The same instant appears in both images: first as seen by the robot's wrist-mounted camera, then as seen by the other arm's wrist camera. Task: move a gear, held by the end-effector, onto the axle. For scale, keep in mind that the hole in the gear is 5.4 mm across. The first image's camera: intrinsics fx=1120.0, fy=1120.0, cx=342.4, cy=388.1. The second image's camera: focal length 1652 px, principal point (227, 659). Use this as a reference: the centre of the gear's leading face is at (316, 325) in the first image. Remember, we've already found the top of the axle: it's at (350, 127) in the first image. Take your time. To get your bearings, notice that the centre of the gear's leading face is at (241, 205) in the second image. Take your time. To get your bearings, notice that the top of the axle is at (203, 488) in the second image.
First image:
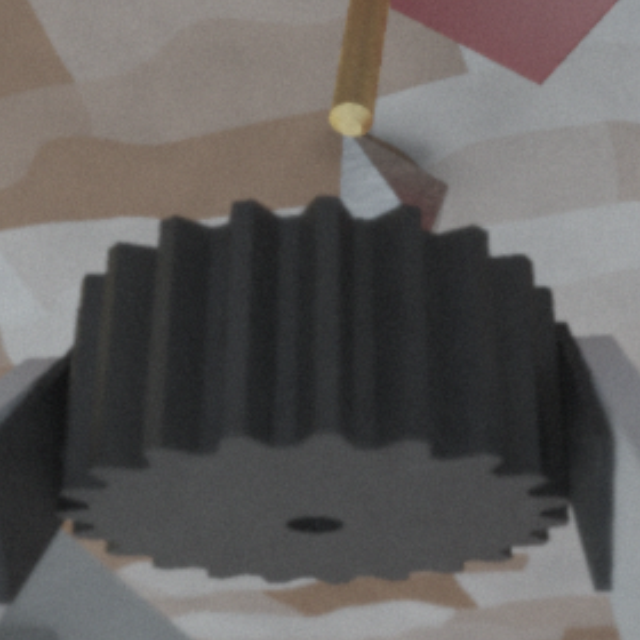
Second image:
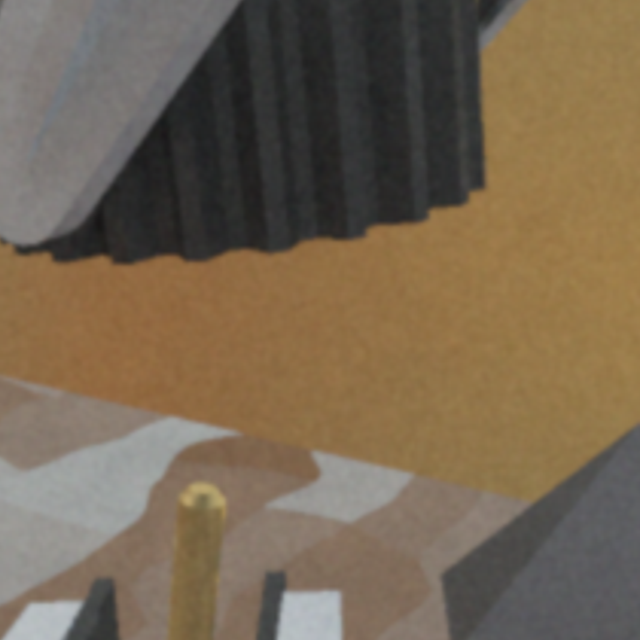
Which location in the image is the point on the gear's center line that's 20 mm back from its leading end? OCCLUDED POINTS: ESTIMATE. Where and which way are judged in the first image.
(315, 521)

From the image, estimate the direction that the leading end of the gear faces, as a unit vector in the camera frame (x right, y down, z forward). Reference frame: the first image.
[0.00, -0.92, 0.40]

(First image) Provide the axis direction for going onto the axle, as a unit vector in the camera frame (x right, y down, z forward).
[0.11, -0.83, 0.55]

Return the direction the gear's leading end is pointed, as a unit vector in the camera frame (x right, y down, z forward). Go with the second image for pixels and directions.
[0.11, 0.89, 0.43]

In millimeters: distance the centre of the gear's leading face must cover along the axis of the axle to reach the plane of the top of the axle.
29 mm

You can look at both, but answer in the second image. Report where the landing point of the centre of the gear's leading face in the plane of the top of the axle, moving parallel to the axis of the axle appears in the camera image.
(215, 493)

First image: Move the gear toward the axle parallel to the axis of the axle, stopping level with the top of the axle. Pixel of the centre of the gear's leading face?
(349, 116)

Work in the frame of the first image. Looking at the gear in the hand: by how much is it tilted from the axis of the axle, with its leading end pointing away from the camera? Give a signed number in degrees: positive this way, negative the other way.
-9

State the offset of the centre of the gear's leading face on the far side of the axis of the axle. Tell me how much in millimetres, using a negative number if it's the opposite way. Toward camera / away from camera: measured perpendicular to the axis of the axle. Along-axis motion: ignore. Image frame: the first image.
-2

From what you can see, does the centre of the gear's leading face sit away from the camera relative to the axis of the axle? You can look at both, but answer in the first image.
No

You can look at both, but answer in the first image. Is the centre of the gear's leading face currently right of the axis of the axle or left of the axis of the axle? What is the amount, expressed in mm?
0 mm

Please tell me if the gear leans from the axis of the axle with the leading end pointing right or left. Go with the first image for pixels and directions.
Left

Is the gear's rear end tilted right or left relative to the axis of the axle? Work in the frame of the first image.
Right

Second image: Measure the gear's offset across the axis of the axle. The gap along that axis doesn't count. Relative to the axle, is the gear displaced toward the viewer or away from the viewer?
Toward the viewer

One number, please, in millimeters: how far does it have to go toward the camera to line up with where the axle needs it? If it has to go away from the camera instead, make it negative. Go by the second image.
-1 mm
